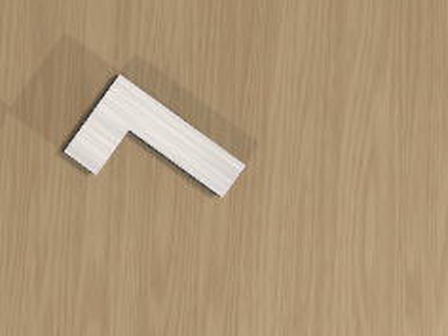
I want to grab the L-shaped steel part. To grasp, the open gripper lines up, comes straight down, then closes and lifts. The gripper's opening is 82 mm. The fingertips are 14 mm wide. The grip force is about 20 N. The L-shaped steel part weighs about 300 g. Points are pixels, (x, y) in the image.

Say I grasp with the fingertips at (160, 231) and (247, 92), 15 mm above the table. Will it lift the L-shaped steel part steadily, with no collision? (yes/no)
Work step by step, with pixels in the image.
Way in: clear.
The fingers overlap it by 3 mm from their tips.
Width at the pads: 20 mm
Once gripped, the pads press on it head-on.
Weight: about 300 g
Center of mass: (148, 136), 30 mm horizontally from the middle of where it's gripped
The pads can hold that.
Answer: yes
